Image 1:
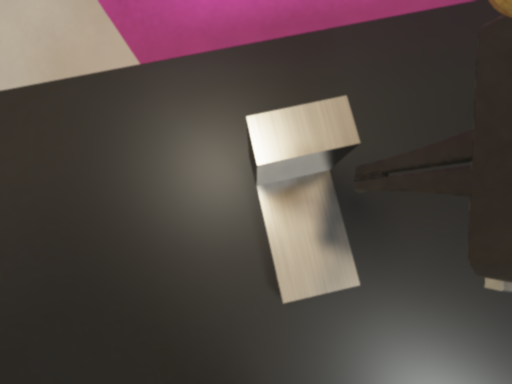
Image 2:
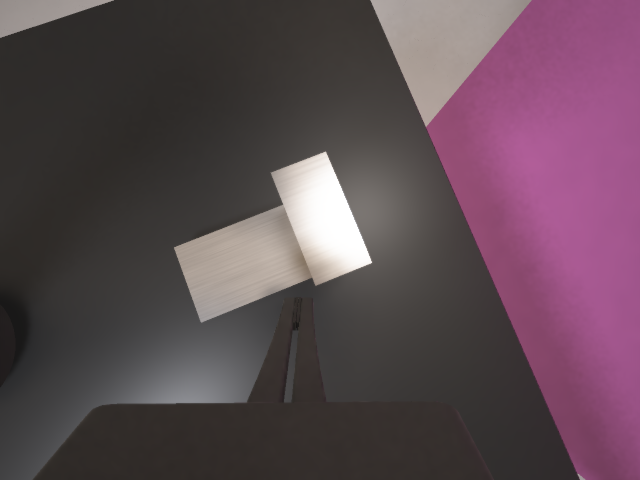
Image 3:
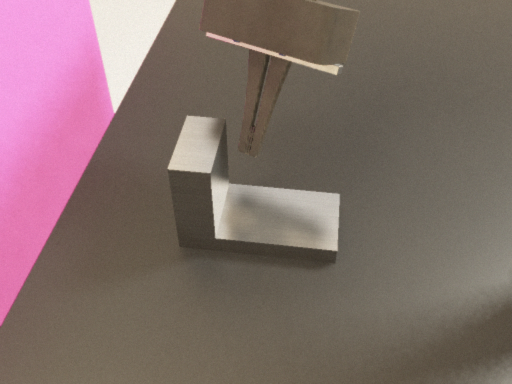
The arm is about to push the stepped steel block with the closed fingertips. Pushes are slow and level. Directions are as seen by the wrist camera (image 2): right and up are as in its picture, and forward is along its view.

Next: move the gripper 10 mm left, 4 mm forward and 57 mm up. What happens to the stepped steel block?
It slides along with almost no turn.

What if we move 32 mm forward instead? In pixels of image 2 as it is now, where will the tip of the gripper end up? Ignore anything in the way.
(302, 289)

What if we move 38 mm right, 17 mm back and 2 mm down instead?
(371, 312)

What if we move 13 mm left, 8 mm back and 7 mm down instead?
(274, 318)

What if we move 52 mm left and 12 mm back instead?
(198, 306)
